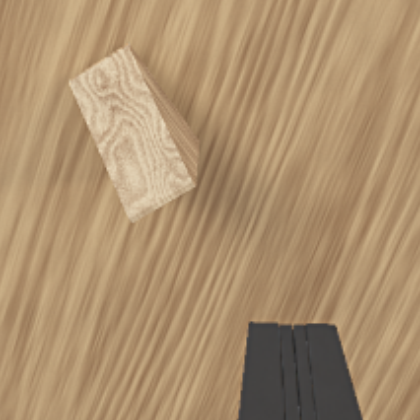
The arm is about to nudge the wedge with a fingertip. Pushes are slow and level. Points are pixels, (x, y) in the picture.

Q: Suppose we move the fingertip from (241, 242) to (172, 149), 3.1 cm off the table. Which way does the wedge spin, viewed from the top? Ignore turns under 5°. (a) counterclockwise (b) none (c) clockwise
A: a
